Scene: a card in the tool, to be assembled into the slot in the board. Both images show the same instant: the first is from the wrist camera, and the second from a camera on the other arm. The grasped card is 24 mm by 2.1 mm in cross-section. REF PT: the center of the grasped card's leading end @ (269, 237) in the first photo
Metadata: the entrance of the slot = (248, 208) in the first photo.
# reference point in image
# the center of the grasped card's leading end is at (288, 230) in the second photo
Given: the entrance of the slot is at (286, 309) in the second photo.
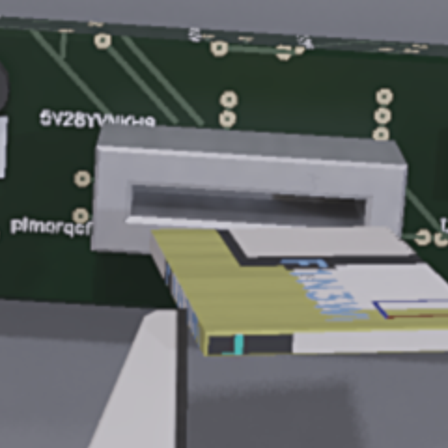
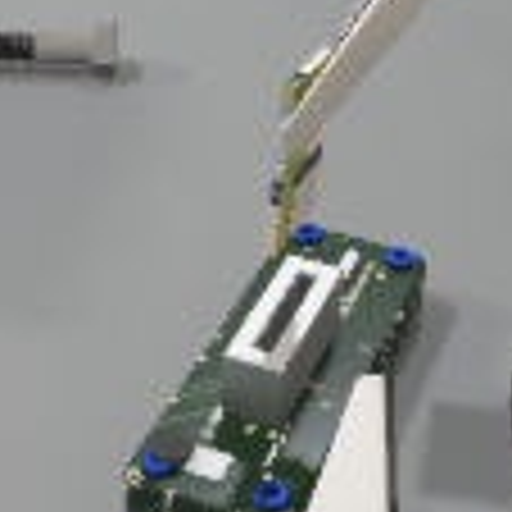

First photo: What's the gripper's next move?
Tilt the card's tail end 9.7° to the left, pivoting on its leading end. Move the card 2 mm to the left and 1 mm toward the bottom of the picture. Then guide it straight in.

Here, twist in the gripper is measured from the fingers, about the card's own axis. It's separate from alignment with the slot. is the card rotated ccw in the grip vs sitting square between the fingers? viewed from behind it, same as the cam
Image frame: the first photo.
no

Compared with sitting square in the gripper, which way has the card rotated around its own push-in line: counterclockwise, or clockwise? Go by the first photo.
It has rotated clockwise, by 2.1 degrees.

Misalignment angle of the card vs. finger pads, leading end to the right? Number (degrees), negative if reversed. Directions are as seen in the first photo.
-9.7
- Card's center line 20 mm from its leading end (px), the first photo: (315, 298)
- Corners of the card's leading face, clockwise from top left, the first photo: (149, 228), (387, 226), (386, 246), (149, 249)
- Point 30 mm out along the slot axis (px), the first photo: (256, 285)
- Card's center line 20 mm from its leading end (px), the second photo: (302, 129)
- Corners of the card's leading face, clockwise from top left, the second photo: (302, 205), (313, 208), (273, 258), (261, 255)
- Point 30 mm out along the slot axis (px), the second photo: (295, 174)
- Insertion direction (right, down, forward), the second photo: [-0.08, 0.81, 0.58]
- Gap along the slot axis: 17 mm
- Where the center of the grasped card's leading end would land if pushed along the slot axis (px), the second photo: (283, 303)
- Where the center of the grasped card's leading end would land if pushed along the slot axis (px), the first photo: (264, 199)

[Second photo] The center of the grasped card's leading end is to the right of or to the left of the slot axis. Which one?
Left

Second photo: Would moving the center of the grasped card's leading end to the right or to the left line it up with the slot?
Right
